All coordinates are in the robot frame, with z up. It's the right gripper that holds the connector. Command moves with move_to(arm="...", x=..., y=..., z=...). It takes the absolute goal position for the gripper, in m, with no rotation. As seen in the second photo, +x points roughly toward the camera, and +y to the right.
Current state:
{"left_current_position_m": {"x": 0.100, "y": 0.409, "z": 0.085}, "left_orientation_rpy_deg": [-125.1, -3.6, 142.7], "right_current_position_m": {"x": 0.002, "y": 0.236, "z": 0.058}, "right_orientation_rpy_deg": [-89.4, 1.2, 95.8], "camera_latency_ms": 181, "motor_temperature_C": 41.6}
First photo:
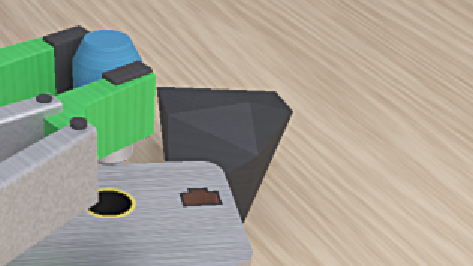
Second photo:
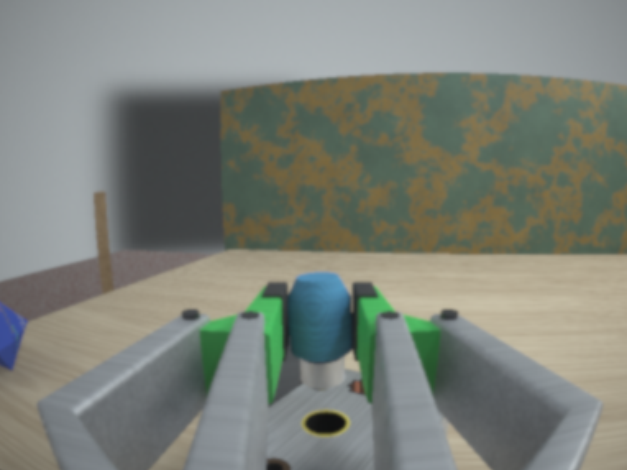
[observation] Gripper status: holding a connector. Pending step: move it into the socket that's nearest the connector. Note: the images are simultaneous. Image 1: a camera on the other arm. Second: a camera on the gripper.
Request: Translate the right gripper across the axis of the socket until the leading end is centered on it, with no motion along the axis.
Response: move_to(arm="right", x=0.003, y=0.237, z=0.058)
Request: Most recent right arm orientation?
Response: [-89.4, 1.2, 95.8]
